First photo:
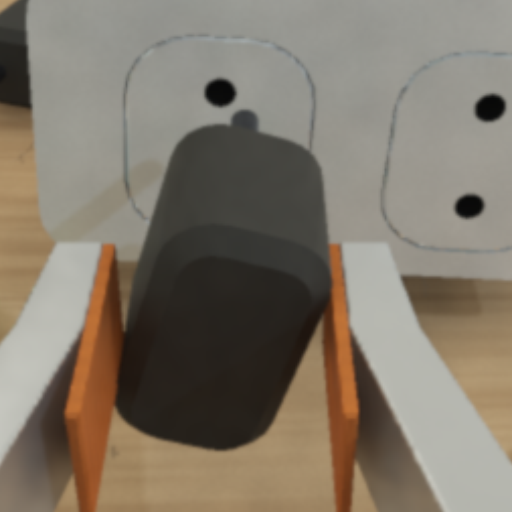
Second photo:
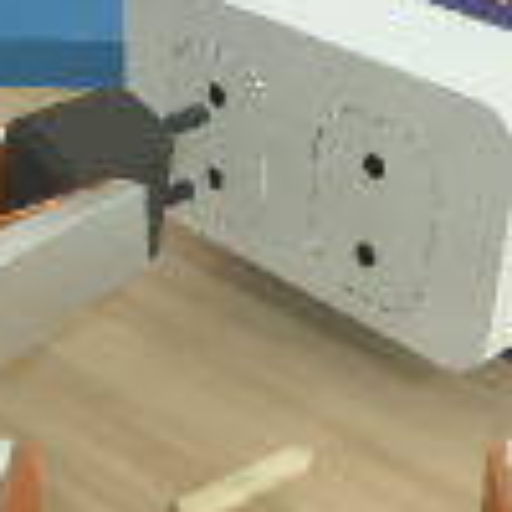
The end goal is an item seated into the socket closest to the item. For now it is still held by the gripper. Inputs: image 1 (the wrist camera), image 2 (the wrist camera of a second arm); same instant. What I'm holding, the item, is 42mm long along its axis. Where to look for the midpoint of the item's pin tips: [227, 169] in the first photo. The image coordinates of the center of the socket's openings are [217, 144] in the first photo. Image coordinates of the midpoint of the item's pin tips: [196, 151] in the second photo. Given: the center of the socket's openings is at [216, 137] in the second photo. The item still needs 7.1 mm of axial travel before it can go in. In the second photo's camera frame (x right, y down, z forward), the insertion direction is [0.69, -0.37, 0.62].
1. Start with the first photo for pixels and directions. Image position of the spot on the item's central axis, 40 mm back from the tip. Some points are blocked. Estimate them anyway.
[218, 347]
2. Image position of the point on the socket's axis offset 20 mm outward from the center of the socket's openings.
[213, 213]
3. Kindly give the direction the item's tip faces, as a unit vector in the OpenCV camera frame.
[0.00, -0.56, 0.83]
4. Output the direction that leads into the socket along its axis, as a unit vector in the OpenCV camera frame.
[0.00, -0.53, 0.85]
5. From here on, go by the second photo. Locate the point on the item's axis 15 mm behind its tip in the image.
[140, 173]
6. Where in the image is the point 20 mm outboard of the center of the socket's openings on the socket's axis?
[142, 163]
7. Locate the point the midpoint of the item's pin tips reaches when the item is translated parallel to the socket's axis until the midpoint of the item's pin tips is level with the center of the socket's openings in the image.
[221, 142]
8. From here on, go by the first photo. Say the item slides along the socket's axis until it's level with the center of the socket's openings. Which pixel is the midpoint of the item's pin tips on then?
[228, 147]
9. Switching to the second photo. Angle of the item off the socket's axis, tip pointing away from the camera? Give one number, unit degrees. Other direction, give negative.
-1
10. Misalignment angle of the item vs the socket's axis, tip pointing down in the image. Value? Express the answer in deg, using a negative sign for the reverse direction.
-2
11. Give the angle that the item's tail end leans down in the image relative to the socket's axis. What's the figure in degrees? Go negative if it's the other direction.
+2
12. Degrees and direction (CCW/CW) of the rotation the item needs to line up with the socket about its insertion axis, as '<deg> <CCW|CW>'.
14 CCW
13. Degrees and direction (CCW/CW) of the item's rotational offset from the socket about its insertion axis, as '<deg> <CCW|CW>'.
14 CW
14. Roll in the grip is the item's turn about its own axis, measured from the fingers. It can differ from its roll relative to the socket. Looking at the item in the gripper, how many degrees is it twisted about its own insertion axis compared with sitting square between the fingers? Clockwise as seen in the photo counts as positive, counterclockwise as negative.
17°
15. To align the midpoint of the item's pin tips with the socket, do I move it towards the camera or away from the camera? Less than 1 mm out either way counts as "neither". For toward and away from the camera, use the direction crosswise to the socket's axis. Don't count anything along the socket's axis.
Away
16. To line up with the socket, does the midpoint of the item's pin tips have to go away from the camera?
Yes
